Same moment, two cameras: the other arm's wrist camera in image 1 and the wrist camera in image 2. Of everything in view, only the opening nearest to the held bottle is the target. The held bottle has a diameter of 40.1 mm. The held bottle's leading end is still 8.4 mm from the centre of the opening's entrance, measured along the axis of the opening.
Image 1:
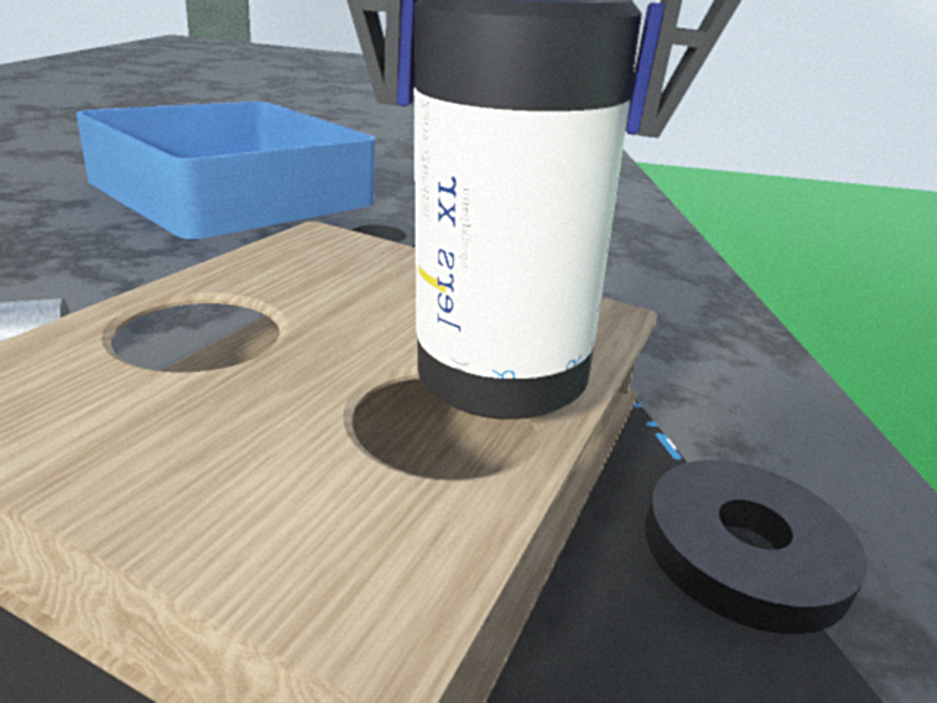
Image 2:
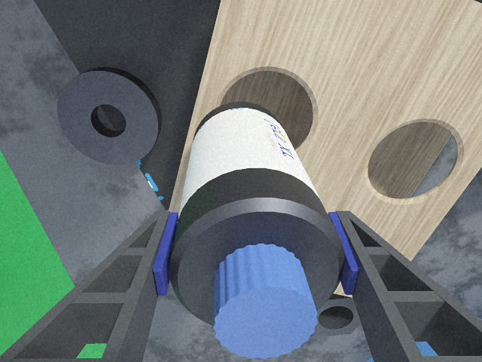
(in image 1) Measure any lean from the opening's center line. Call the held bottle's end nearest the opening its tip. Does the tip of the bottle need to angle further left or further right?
Further left
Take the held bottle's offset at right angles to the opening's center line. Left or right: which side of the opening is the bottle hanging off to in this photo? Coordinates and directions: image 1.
right
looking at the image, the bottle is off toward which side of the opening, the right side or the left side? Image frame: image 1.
the right side
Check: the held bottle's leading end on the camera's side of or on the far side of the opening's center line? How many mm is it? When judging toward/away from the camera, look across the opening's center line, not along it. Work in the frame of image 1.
7.7 mm to the far side
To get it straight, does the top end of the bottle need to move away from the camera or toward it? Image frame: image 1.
Away
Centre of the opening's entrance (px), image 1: (444, 415)
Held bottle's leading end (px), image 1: (502, 374)
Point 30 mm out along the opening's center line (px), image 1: (455, 297)
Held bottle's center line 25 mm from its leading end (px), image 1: (509, 276)
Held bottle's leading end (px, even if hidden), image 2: (239, 145)
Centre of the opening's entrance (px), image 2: (265, 120)
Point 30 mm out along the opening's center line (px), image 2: (271, 148)
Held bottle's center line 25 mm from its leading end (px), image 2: (243, 171)
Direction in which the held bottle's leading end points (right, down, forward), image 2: [-0.07, -0.45, 0.89]
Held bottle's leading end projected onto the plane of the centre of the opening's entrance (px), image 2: (239, 138)
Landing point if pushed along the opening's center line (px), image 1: (498, 404)
